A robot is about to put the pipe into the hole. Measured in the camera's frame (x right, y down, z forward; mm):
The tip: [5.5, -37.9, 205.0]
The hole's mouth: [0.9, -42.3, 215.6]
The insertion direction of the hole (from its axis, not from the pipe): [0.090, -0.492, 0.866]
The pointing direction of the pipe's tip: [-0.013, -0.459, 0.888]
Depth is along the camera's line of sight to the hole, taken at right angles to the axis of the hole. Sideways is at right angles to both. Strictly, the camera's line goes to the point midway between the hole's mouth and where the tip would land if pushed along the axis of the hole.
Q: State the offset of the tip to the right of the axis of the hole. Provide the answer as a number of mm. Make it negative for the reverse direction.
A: +5.1
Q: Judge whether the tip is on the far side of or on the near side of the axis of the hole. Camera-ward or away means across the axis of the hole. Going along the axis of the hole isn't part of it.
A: near side
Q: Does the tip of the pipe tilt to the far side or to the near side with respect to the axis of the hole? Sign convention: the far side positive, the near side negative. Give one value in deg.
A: +3
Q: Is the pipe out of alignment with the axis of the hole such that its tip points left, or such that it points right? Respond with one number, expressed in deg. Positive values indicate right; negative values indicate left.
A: -5
